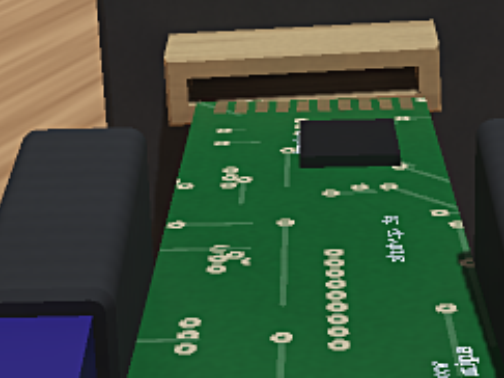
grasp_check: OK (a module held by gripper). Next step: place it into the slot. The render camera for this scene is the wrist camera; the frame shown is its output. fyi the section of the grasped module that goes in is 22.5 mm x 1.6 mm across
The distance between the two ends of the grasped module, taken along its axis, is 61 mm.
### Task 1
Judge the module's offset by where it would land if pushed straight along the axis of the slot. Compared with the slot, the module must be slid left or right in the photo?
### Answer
Left

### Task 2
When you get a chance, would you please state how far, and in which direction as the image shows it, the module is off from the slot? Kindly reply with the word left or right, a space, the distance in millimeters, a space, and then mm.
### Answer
right 1 mm

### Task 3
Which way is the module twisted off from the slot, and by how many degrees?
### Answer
Clockwise, 2°

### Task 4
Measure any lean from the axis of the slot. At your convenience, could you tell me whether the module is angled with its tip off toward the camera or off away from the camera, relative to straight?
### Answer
Away

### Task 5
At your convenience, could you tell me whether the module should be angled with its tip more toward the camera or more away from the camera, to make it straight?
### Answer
Toward

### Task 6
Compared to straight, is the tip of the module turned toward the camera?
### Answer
No
